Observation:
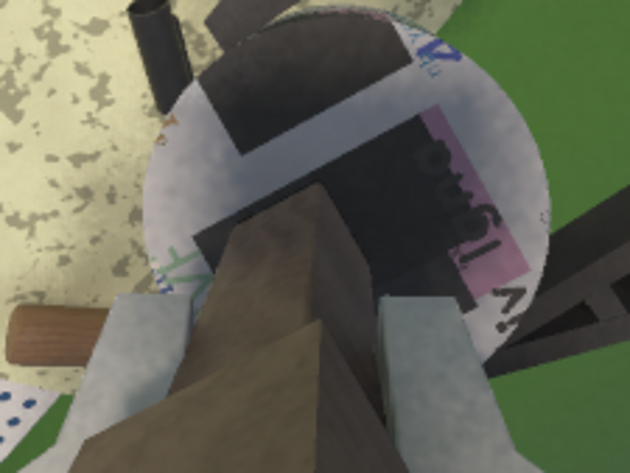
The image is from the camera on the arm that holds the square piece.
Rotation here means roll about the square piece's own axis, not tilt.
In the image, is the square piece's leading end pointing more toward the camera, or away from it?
away
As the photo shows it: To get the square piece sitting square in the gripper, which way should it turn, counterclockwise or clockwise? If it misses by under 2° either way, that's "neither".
clockwise
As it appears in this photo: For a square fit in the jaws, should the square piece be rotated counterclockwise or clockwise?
clockwise
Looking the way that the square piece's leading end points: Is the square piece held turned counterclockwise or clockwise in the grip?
counterclockwise
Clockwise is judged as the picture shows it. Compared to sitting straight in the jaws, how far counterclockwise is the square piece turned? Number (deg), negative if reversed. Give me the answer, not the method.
30.1
